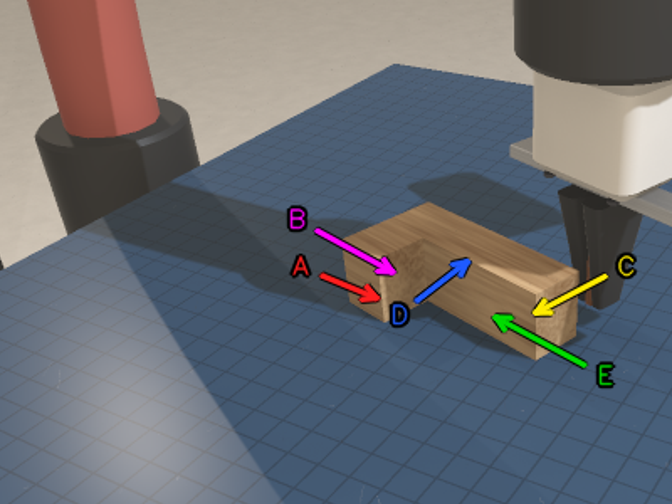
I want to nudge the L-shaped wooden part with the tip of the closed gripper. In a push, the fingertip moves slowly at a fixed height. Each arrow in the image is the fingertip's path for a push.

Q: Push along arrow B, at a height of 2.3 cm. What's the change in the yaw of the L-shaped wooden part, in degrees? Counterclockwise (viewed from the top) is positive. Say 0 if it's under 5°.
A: 19
